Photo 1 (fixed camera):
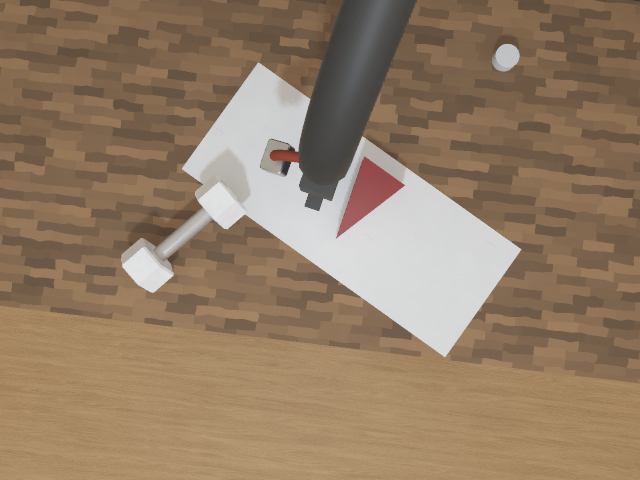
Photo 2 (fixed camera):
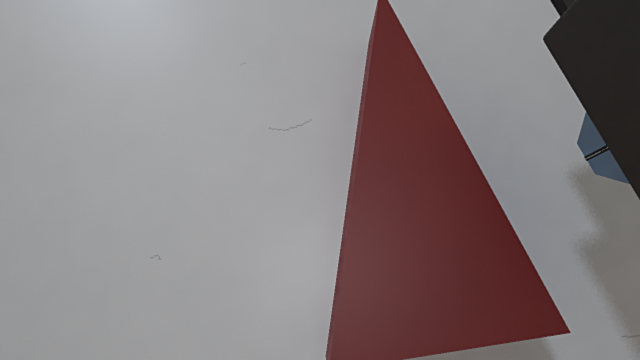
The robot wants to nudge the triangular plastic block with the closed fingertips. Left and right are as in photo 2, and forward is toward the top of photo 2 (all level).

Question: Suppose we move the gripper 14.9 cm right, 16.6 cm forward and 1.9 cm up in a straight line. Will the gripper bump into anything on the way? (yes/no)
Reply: yes
